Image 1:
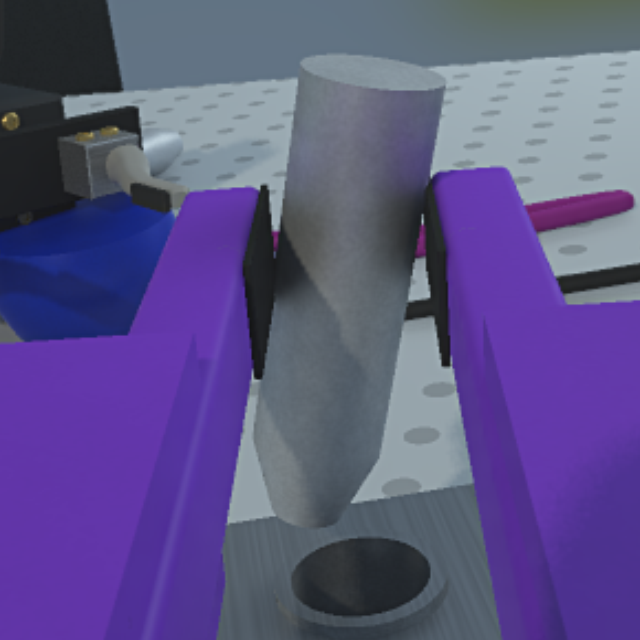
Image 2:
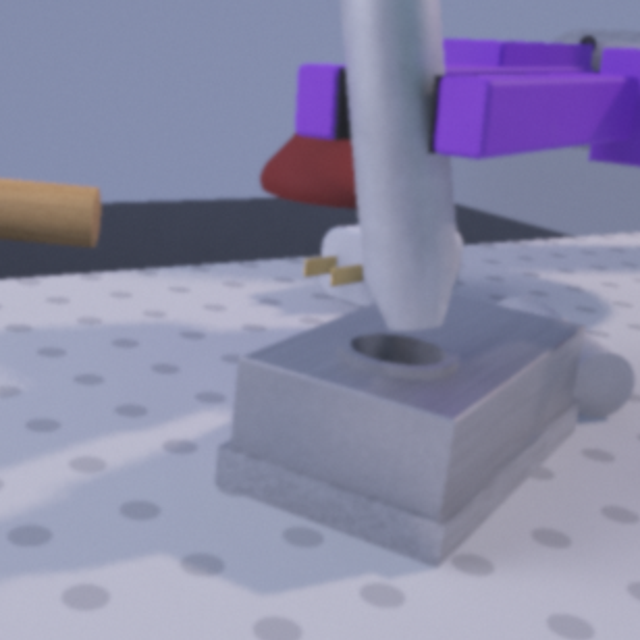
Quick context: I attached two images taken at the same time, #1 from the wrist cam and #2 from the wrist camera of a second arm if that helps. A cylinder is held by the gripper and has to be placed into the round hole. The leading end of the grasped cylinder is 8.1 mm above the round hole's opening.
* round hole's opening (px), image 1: (360, 575)
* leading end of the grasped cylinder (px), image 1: (306, 508)
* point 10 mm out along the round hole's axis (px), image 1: (352, 516)
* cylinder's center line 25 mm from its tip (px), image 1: (329, 356)
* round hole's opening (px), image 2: (398, 349)
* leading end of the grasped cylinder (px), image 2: (415, 326)
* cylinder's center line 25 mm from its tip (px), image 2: (405, 199)
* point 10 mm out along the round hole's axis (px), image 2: (404, 303)
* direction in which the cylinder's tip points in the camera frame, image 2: [0.10, 0.99, 0.14]
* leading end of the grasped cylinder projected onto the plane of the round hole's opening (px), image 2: (409, 364)
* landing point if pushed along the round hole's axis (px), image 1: (313, 554)
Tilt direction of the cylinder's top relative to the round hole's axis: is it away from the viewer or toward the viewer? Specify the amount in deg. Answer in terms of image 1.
toward, 1°
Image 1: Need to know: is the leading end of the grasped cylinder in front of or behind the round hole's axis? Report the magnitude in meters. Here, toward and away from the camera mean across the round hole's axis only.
behind, 0.0070 m
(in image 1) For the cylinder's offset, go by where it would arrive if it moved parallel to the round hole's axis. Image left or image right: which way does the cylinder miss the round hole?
Image left
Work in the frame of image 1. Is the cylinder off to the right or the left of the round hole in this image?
The left
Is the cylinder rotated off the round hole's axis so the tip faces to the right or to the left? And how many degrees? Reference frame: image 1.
left, 14°
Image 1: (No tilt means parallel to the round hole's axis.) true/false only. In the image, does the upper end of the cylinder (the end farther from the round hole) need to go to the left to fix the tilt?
true
